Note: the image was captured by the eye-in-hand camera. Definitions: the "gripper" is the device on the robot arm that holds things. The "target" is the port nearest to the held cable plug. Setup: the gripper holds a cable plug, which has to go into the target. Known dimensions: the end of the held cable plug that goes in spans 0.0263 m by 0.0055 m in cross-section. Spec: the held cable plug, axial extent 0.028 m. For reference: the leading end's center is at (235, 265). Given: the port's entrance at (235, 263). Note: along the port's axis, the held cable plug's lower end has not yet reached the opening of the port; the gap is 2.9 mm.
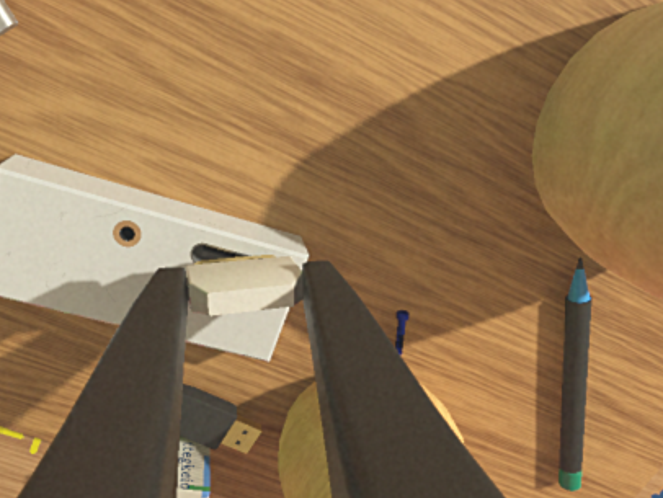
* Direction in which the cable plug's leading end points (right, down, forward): [-0.19, -0.35, 0.92]
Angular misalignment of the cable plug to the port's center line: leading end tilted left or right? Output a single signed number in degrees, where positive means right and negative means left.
-7
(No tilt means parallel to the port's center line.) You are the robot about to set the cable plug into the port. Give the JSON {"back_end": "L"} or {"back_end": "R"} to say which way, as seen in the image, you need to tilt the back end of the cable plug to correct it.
{"back_end": "L"}
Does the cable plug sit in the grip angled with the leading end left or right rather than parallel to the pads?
Left
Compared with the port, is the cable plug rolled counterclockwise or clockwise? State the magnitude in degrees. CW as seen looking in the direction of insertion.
Counterclockwise, 20°
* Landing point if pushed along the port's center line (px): (235, 262)
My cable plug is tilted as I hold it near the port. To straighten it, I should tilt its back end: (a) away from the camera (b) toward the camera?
a
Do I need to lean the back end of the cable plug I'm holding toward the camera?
No.
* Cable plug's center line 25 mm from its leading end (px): (249, 295)
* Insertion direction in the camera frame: [-0.08, -0.40, 0.91]
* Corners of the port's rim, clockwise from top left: (196, 242), (279, 265), (272, 283), (190, 261)
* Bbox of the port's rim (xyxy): [190, 242, 279, 283]
